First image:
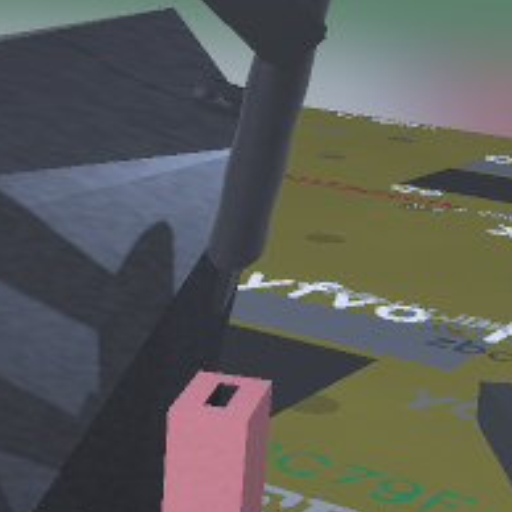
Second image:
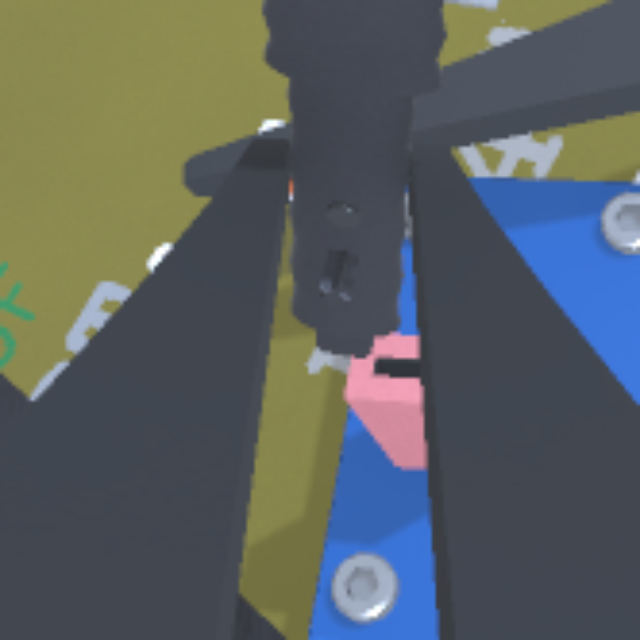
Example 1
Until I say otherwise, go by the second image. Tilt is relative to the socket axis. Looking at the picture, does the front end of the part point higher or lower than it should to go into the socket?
lower
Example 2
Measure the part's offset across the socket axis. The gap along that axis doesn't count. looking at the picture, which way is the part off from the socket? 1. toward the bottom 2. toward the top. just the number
1
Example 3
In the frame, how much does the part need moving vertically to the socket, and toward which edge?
1 mm, toward the top edge
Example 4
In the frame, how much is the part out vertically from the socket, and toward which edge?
1 mm, toward the bottom edge
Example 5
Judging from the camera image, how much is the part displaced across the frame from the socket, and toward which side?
4 mm toward the left
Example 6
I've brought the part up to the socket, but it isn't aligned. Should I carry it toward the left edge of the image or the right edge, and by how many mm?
The right edge, 4 mm
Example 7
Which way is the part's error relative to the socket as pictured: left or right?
Left
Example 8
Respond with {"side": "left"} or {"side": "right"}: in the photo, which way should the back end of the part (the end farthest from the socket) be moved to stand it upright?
{"side": "left"}
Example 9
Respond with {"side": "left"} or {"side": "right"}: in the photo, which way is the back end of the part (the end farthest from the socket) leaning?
{"side": "right"}
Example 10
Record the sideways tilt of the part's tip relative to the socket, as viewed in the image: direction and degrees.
Left, 16°
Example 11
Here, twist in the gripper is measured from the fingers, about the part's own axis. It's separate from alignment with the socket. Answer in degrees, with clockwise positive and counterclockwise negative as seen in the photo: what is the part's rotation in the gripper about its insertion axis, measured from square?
+10°
